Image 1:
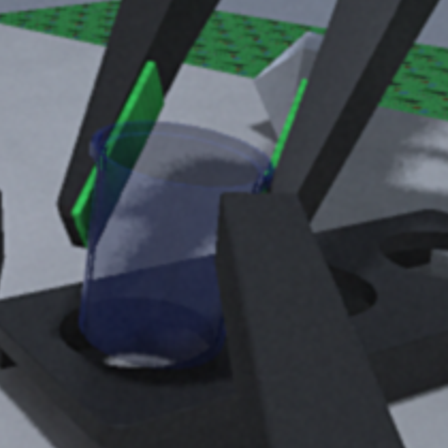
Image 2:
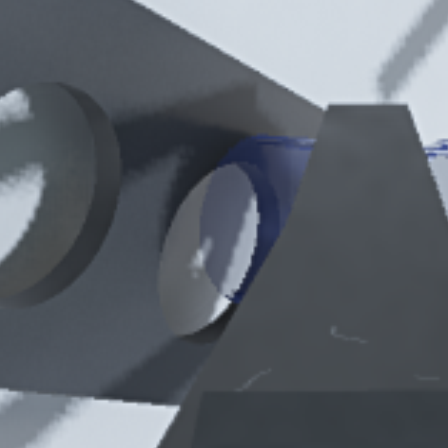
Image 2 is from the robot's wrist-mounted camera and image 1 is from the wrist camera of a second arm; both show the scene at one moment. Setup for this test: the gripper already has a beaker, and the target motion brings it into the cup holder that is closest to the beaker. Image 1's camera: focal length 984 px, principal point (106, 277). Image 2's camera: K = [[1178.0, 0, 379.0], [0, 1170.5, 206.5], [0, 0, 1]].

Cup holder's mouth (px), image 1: (136, 329)
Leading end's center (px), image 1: (151, 329)
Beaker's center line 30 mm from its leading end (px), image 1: (175, 195)
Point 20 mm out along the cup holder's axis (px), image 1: (139, 242)
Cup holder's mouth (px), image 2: (223, 254)
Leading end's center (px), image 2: (256, 219)
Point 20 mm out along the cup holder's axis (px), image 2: (316, 284)
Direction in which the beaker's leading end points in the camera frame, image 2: [-0.84, -0.11, 0.53]
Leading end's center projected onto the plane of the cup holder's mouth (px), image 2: (240, 214)
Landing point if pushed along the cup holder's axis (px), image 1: (150, 345)
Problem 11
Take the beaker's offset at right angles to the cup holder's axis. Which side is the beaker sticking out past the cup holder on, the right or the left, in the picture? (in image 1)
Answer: right
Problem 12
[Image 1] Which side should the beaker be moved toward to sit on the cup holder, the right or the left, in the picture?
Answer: left
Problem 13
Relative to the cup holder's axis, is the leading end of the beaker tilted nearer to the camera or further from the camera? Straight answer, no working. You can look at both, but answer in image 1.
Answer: Further
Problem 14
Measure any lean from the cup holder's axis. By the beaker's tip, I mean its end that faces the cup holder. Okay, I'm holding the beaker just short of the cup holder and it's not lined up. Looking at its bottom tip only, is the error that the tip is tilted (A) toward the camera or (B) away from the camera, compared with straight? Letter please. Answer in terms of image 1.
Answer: B
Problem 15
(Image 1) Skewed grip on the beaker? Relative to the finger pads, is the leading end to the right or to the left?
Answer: Left
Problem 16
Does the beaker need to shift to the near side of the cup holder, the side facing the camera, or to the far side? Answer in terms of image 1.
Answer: far
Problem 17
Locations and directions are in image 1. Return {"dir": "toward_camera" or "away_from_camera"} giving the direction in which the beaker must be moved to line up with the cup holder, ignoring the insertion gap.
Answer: {"dir": "away_from_camera"}
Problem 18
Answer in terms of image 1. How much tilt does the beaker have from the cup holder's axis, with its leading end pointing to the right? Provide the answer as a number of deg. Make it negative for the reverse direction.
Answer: -7
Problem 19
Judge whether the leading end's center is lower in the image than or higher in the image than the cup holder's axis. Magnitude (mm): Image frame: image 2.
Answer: Higher, 7.5 mm
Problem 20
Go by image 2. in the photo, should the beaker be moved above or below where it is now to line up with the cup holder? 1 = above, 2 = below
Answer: 2
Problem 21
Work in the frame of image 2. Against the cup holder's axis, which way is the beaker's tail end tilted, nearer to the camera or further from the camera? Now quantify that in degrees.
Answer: Nearer, 4°
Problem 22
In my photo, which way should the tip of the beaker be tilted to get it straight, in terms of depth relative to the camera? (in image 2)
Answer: Toward the camera
